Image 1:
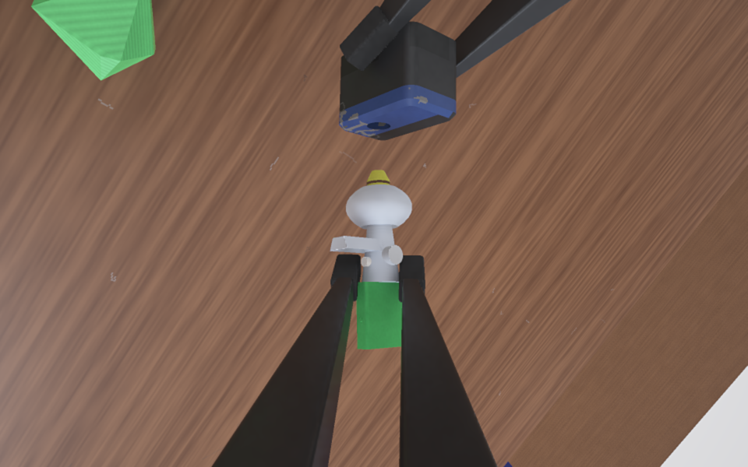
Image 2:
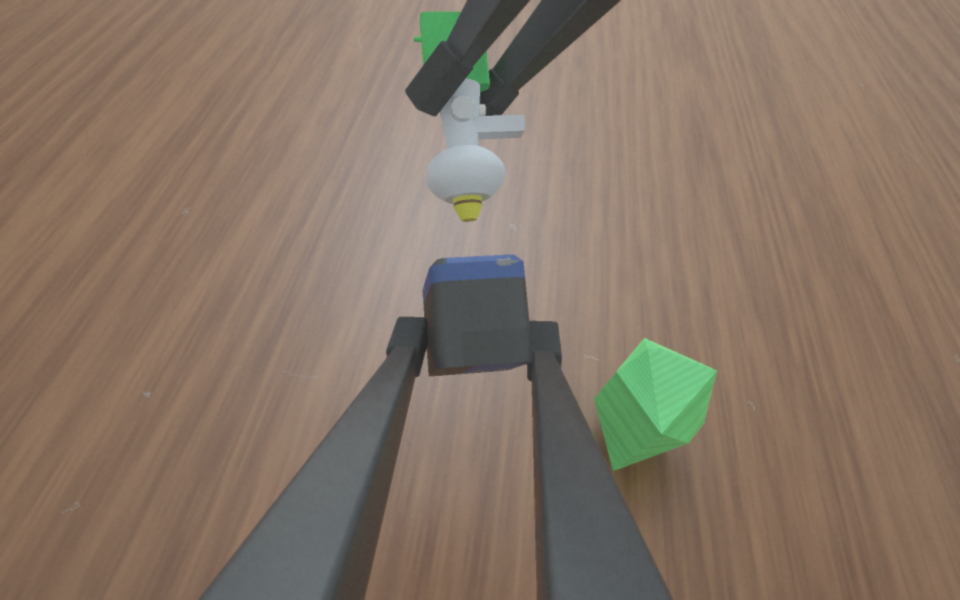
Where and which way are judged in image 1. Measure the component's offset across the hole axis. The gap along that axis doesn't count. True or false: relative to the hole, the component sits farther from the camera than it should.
True
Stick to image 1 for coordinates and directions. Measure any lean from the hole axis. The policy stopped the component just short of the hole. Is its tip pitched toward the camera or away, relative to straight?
Its tip is pitched away from the camera.
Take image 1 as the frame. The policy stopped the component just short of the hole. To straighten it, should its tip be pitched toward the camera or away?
Its tip should be pitched toward the camera.
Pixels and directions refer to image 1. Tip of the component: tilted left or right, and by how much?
Left by 3°
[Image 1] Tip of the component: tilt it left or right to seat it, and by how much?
Right by 3°
